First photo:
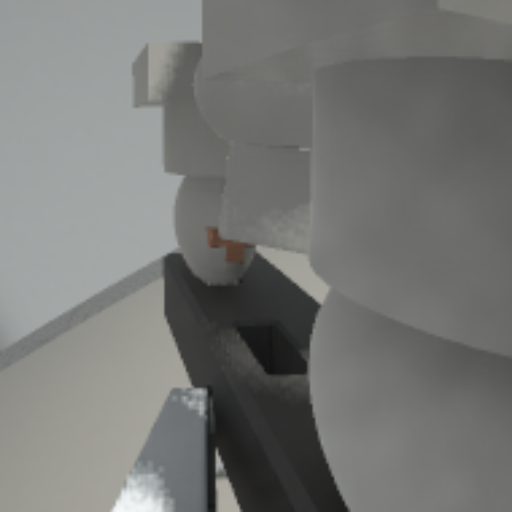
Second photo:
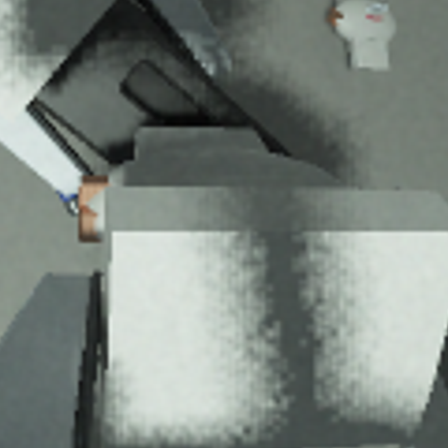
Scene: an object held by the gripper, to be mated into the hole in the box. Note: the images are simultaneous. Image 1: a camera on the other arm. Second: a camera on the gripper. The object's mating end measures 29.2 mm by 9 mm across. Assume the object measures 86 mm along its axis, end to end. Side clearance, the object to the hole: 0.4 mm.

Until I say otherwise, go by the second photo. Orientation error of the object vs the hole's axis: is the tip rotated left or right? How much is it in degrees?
Right, 1°
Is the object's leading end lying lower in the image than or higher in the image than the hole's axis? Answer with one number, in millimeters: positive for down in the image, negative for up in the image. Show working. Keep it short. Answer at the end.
Tip at (195, 143), hole at (175, 111)
Gap along the axis ≈ 19.2 mm
Pushed straight in, it lands at (181, 130)
Its miss has a component of 19.8 px down in the image
Scale that way ≈ 3.76 px/mm
Offset = 19.8 / 3.76 = 5.3 mm
=> 5.3
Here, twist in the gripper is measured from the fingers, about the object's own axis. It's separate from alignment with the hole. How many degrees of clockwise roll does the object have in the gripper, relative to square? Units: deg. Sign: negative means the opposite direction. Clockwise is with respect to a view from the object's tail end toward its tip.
1
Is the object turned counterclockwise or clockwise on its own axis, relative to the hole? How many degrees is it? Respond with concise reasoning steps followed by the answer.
Across its tip, its midline runs from (137, 143) to (251, 144)
Matched to the hole, that would run from (153, 108) to (235, 177)
So it's rolled about 39° counterclockwise
=> Counterclockwise, 39°
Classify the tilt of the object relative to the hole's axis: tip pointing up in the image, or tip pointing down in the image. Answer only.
Up
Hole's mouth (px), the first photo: (272, 344)
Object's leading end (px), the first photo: (282, 248)
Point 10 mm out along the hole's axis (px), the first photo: (274, 298)
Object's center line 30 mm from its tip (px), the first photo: (303, 106)
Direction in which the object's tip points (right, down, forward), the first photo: [-0.13, 0.94, 0.31]
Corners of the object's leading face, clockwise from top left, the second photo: (138, 126), (253, 128), (249, 161), (137, 159)
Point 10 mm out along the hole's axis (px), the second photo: (182, 116)
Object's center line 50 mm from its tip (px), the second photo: (238, 241)
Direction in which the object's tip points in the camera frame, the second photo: [-0.10, -0.52, 0.85]
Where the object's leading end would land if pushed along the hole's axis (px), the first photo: (279, 335)
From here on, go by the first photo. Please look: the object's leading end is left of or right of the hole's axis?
Right
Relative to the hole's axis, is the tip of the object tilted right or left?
Left
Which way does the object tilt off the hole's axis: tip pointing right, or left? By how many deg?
Left, 7°
